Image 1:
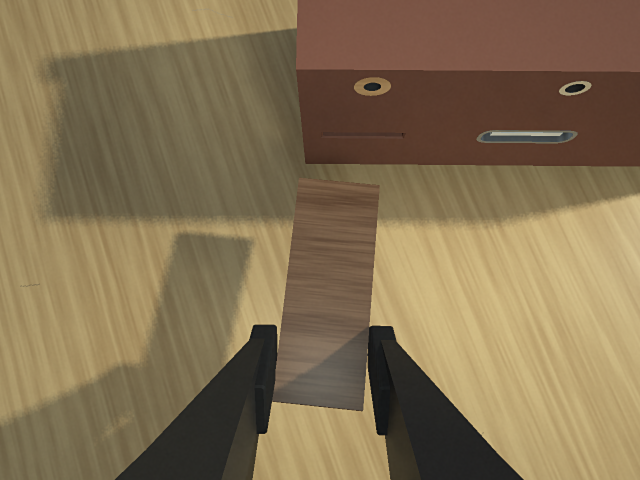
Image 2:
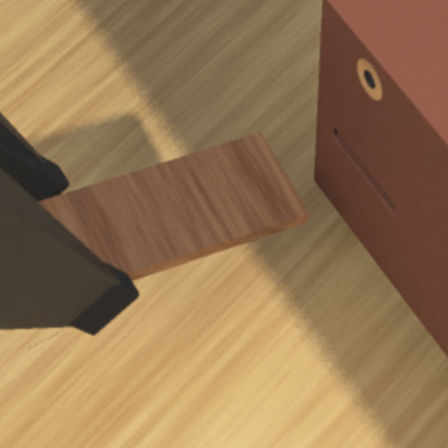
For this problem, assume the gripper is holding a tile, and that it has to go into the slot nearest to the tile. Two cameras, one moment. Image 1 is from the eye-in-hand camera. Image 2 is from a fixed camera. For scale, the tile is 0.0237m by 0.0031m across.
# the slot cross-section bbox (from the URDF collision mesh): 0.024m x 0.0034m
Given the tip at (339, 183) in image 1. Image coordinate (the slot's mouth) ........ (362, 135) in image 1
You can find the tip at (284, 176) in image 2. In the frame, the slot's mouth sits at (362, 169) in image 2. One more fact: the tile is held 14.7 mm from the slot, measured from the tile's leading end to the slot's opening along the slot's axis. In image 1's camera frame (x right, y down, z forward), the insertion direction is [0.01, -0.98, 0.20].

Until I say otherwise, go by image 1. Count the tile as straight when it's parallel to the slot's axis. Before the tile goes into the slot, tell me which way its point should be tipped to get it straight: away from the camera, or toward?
Toward
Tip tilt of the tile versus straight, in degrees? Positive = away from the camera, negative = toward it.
+5°
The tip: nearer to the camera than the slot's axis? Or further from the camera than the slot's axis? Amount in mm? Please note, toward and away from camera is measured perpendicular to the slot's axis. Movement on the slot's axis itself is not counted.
further, 0.2 mm
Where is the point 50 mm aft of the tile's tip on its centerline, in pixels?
(322, 356)
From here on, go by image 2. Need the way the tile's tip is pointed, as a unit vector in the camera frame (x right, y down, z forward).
[0.92, -0.29, 0.28]
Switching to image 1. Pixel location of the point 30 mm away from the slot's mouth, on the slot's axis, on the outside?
(363, 233)
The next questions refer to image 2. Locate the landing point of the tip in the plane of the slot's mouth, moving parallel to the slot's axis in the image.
(344, 148)
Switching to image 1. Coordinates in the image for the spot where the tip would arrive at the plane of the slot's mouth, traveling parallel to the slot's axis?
(339, 136)
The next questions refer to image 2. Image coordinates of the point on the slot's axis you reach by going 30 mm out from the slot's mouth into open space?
(238, 227)
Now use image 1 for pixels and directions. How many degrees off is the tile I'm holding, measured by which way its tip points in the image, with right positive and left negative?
5°
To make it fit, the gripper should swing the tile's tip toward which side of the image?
Left
